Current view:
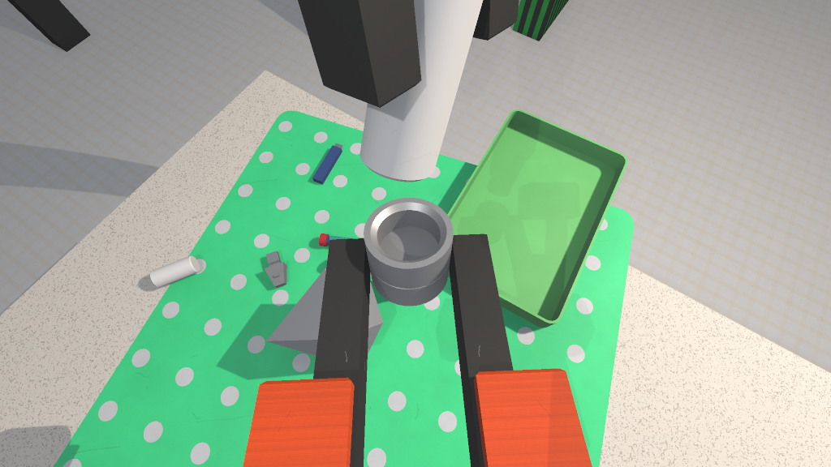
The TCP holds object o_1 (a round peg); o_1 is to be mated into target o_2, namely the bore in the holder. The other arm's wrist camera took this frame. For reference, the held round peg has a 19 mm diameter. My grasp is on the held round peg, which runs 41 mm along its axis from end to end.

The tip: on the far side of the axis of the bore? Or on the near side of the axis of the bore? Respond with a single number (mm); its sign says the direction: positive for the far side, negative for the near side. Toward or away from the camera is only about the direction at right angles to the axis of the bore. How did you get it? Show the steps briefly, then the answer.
Tip at [396, 164], bore at [408, 230]
Gap along the axis ≈ 24.7 mm
Pushed straight in, it lands at [400, 225]
Its miss has a component of 5.6 px to the far side
Scale that way ≈ 2.58 px/mm
Offset = 5.6 / 2.58 = 2.2 mm
Answer: 2.2

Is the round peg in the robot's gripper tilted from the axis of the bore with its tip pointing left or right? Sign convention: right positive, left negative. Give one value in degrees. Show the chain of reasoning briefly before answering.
Tip at [396, 164]
30 mm back along its center line: [425, 34]
If it were straight, that would be at [389, 44]
The difference has a component of 36.9 px right
At about 5.1 px/mm, that's 36.9 / 5.1 = 7.2 mm
Its back end leans asin(7.2 / 30) = 14° that way, so its tip points left
Answer: -14

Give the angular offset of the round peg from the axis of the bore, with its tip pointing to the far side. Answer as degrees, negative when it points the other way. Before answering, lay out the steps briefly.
If it were straight, the round peg would be seen about 48° from end-on
It's seen about 64° from end-on
Its back end leans 64 - 48 = 16° to the far side, so its tip points to the near side
Answer: -16
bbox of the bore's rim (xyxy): [376, 206, 440, 257]
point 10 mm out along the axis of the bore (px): [407, 208]
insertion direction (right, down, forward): [0.00, 0.60, 0.80]
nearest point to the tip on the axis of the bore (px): [406, 170]
